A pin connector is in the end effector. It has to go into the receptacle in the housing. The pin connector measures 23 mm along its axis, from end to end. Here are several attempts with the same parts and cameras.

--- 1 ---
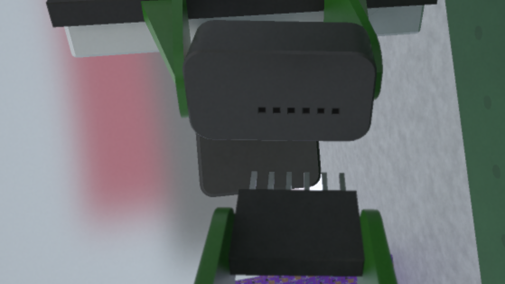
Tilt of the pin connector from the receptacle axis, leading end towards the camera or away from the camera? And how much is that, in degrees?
0°
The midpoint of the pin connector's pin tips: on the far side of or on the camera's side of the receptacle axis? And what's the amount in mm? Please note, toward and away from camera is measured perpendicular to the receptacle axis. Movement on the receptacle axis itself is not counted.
0.0 mm
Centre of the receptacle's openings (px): (299, 111)
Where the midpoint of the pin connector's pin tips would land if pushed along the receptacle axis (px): (299, 111)

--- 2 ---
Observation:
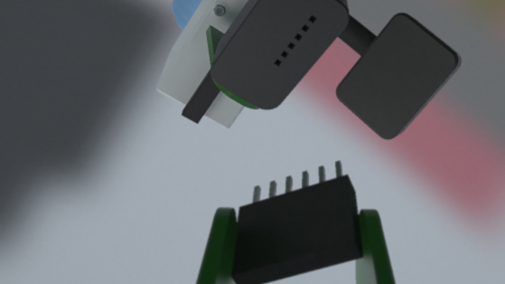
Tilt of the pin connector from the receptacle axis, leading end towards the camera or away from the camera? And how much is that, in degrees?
2° away
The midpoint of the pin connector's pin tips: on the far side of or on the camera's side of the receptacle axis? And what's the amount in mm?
1.1 mm to the far side
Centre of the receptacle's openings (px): (295, 41)
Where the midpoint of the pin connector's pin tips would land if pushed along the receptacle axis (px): (299, 45)

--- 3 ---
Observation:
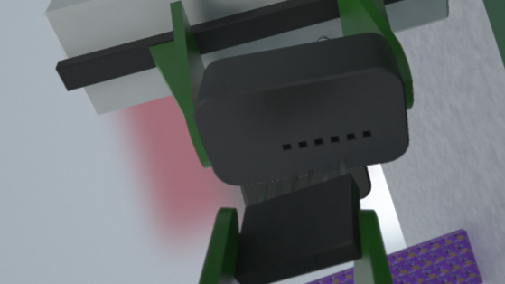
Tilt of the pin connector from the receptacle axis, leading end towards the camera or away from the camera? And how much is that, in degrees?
1° away
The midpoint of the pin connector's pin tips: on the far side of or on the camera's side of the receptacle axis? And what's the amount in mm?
0.7 mm to the far side
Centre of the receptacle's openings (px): (327, 141)
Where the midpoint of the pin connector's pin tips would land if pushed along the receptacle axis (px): (302, 145)

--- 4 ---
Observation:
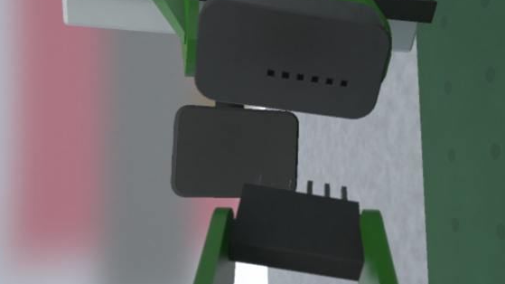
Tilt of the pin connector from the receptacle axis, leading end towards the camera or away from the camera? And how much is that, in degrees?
1° away
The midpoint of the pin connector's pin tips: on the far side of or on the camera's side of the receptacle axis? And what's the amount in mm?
11.6 mm to the far side
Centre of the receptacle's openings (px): (308, 78)
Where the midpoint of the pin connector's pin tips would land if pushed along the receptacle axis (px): (300, 122)

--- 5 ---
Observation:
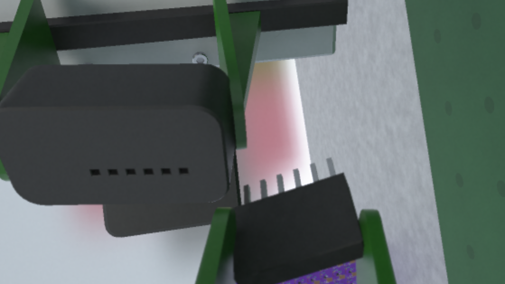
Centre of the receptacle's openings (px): (139, 172)
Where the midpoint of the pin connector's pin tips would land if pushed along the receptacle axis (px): (287, 170)
